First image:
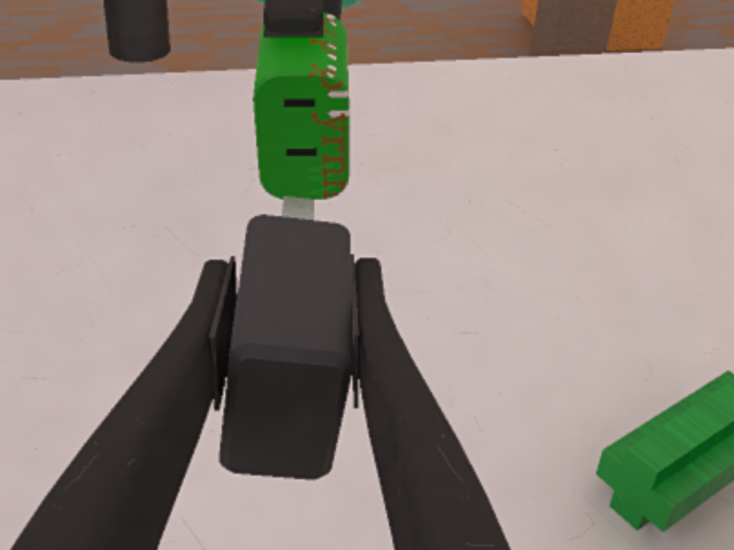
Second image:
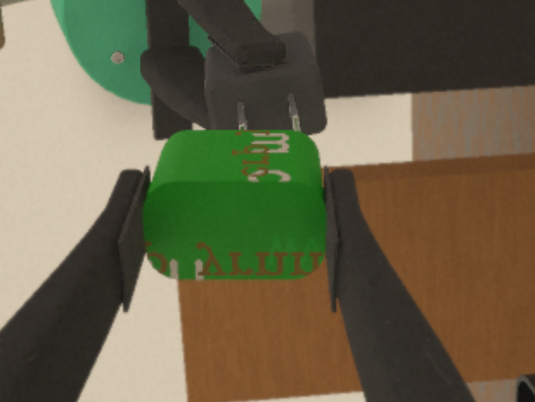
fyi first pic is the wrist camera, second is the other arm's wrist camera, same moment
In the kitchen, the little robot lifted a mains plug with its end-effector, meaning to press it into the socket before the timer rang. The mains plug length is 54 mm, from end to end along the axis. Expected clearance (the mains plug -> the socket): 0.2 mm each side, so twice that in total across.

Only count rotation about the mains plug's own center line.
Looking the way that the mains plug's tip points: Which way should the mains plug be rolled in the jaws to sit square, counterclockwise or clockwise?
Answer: counterclockwise
